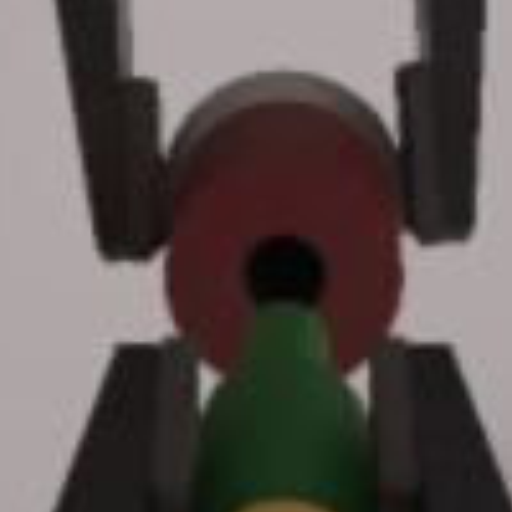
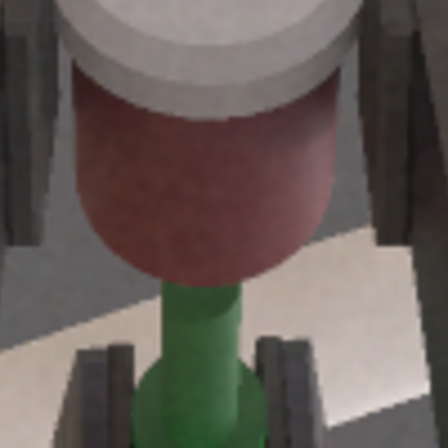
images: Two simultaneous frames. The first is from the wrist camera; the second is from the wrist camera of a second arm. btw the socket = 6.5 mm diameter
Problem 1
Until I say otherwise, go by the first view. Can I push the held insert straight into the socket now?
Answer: Yes. It's lined up and straight, so slide it straight in.
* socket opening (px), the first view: (283, 276)
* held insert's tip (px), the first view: (283, 342)
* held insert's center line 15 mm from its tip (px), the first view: (284, 429)
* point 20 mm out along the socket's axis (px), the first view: (283, 375)
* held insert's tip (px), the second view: (201, 283)
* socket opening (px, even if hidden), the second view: (204, 164)
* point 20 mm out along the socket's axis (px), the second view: (200, 331)
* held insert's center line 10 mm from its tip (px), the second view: (200, 361)
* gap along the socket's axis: 0.0140 m
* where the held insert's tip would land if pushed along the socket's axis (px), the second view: (204, 164)
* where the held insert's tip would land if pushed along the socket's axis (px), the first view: (283, 276)
